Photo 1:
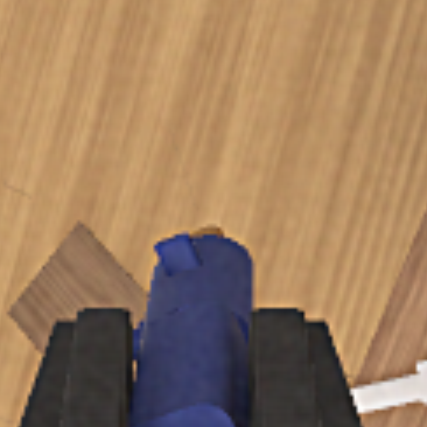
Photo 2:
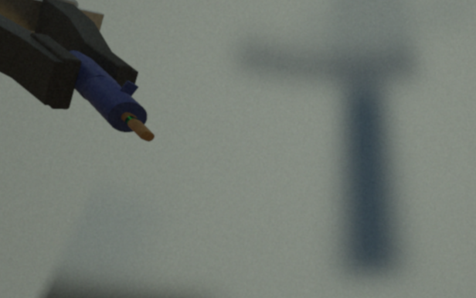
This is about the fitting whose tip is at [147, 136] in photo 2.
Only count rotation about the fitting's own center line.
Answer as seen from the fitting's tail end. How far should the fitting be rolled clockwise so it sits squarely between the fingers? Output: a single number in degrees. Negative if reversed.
22
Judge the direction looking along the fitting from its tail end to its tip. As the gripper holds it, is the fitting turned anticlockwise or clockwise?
Anticlockwise
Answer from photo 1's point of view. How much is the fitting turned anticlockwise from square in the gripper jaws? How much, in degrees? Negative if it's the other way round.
22
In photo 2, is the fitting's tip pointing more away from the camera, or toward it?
Toward
